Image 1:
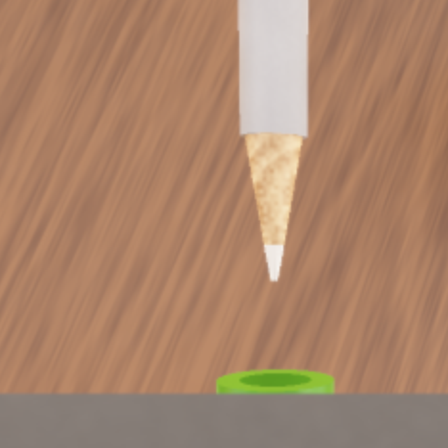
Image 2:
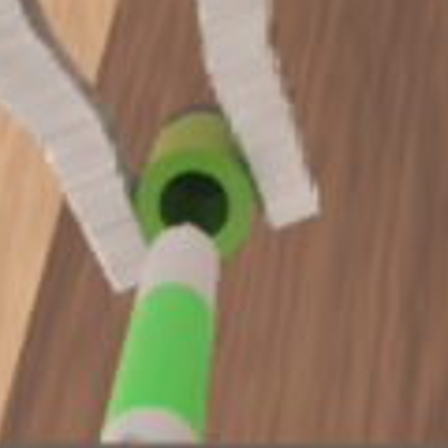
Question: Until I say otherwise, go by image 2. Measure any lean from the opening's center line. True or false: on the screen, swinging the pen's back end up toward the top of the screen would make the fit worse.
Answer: False
